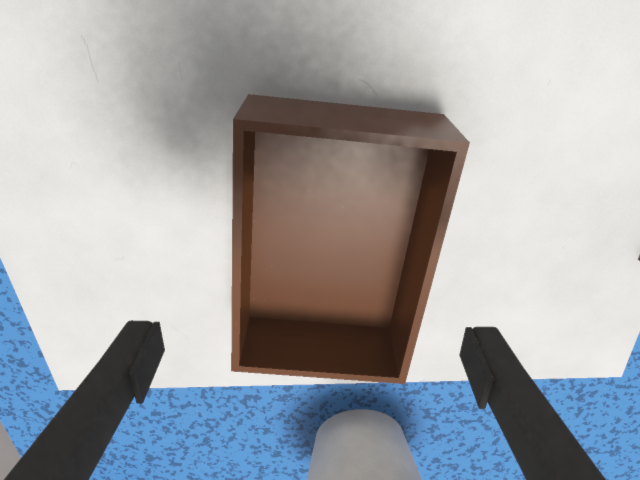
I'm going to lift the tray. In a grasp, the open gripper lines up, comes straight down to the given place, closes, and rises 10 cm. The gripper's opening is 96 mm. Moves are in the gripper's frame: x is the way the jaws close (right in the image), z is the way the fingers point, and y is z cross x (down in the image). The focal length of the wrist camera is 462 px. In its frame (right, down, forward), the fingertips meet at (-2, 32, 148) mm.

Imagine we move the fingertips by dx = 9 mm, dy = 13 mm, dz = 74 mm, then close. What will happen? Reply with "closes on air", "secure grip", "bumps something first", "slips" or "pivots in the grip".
secure grip

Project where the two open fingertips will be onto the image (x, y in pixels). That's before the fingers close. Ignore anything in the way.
(231, 252) and (434, 255)
